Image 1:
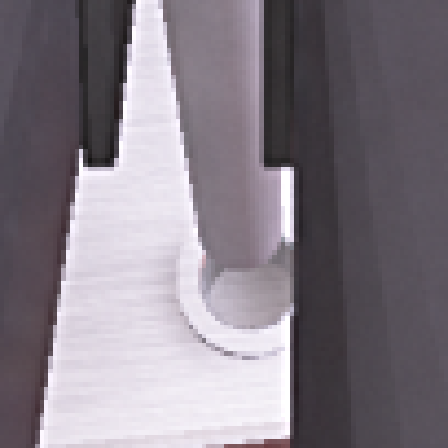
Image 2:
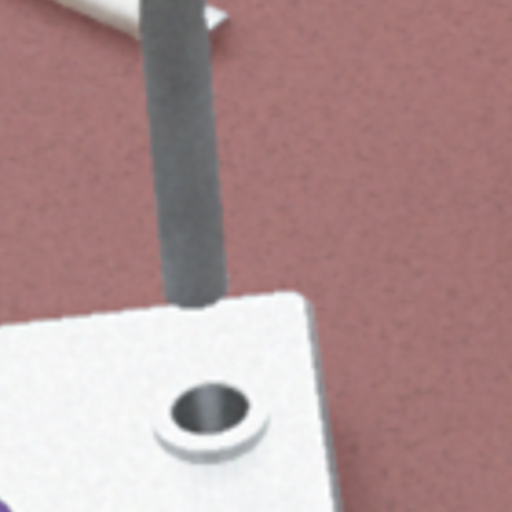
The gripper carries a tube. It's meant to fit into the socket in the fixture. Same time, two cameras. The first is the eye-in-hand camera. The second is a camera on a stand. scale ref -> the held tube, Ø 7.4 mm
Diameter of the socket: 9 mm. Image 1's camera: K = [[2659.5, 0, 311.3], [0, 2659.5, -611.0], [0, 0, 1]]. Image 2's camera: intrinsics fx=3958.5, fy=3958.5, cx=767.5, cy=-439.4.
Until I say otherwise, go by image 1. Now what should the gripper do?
It's lined up and straight, so push it straight in.
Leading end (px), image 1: (240, 226)
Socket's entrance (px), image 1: (250, 276)
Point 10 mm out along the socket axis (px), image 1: (247, 252)
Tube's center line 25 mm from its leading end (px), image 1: (232, 152)
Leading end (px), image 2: (195, 290)
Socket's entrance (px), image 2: (210, 408)
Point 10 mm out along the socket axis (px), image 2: (204, 342)
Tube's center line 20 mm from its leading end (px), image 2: (184, 150)
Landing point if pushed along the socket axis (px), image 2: (206, 411)
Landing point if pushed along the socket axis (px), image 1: (245, 271)

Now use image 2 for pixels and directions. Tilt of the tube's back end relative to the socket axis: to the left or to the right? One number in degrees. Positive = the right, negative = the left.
0
